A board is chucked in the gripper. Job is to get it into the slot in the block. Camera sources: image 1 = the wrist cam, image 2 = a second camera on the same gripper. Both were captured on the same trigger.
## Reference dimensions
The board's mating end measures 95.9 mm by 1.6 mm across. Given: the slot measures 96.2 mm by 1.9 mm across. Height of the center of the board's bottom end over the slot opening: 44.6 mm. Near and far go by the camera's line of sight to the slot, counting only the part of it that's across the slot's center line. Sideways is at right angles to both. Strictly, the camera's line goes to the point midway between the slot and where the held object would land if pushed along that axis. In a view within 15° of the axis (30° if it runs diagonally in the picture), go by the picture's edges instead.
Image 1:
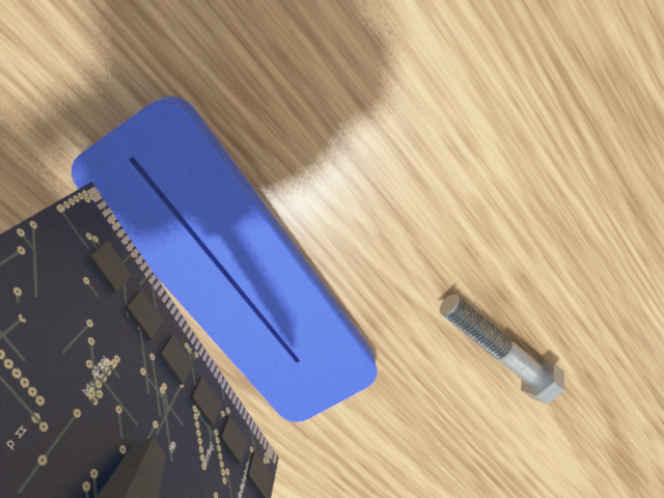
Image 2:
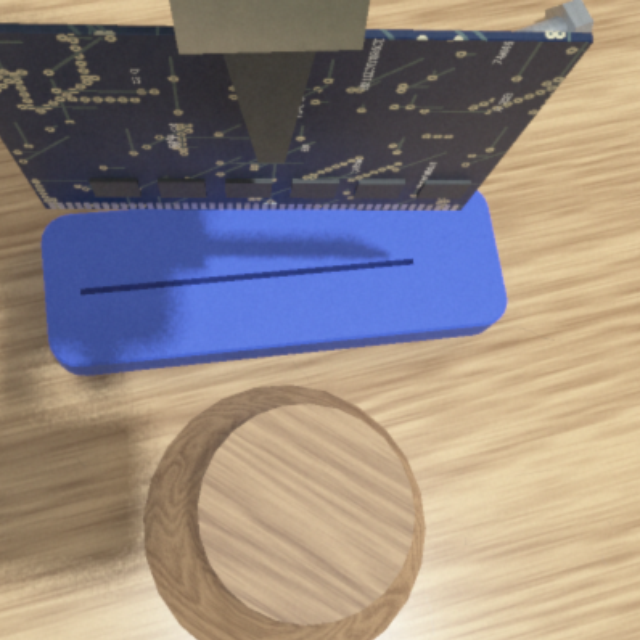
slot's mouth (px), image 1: (222, 269)
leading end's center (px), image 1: (193, 336)
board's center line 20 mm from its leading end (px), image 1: (168, 382)
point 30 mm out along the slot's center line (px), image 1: (207, 313)
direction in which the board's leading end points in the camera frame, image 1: [0.06, -0.40, 0.92]
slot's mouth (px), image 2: (251, 276)
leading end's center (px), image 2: (256, 206)
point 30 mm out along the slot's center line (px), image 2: (259, 232)
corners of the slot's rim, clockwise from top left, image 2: (87, 288), (405, 259), (406, 265), (88, 294)
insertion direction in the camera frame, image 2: [-0.10, 0.23, 0.97]
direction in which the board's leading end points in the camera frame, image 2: [-0.05, 0.14, 0.99]
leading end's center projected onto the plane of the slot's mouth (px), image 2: (244, 277)
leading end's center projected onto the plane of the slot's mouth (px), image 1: (219, 265)

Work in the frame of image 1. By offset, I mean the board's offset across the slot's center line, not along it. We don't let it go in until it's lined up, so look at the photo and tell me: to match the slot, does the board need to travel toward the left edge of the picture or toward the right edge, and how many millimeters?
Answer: Toward the right edge, 1.6 mm

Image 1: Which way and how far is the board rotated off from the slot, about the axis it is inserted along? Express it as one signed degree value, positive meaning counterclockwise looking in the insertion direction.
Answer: -6°

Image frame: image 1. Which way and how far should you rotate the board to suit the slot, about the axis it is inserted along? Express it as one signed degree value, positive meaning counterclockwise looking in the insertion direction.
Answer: +6°

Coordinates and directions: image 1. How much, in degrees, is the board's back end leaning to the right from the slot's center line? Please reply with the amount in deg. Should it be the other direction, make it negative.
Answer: -5

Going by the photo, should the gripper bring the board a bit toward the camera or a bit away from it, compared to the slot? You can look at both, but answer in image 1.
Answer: A bit away from the camera, 1.1 mm.
